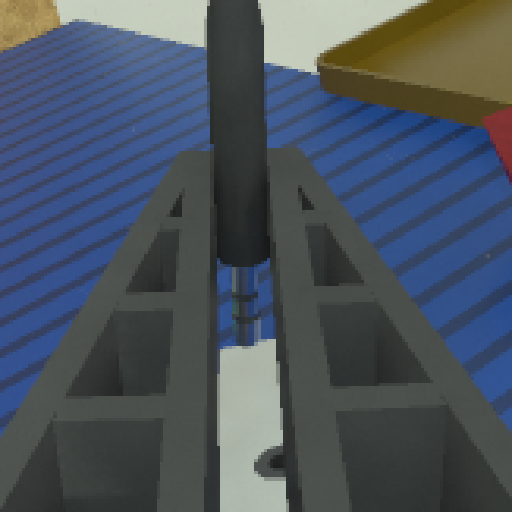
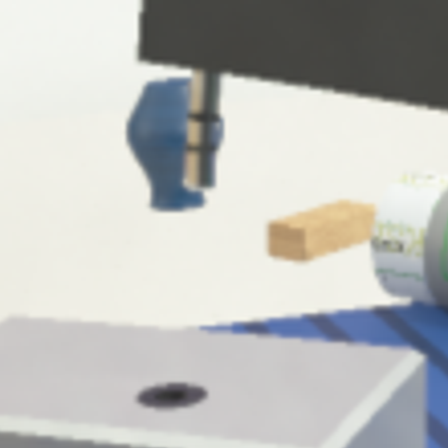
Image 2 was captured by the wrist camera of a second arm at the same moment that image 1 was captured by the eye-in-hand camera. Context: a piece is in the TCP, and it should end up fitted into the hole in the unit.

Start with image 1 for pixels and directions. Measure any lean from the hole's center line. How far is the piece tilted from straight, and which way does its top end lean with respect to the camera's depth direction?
2.5 degrees, top end toward the camera

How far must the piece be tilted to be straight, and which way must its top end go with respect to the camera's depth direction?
2.5 degrees, top end away from the camera

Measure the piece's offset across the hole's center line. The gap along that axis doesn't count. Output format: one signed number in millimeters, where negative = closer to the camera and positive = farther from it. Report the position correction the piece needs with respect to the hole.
5

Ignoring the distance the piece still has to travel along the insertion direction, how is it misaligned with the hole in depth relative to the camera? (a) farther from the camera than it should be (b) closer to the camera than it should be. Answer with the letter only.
b

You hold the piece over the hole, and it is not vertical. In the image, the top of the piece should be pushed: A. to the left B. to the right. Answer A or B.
A

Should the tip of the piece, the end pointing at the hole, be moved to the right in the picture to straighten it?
Yes

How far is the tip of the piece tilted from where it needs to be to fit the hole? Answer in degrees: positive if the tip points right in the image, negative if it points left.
-11.0°
